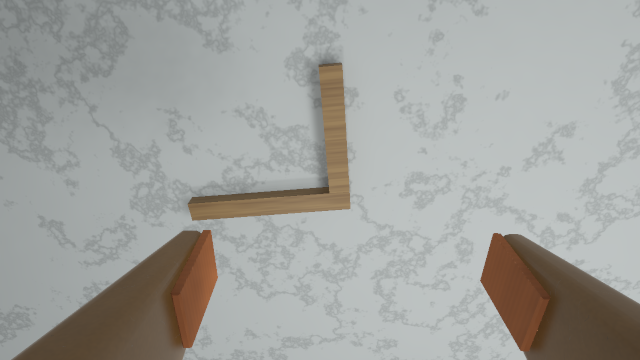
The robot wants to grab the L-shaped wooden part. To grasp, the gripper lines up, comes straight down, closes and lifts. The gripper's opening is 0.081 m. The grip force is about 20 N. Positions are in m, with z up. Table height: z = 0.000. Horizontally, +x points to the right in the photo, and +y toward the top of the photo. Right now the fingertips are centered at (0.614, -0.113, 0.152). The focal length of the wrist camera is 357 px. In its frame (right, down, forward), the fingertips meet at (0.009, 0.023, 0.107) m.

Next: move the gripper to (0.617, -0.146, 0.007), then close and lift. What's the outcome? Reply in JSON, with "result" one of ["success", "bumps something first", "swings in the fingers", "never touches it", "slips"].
{"result": "success"}

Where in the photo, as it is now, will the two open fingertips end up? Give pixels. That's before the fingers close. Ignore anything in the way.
(280, 163) and (395, 164)
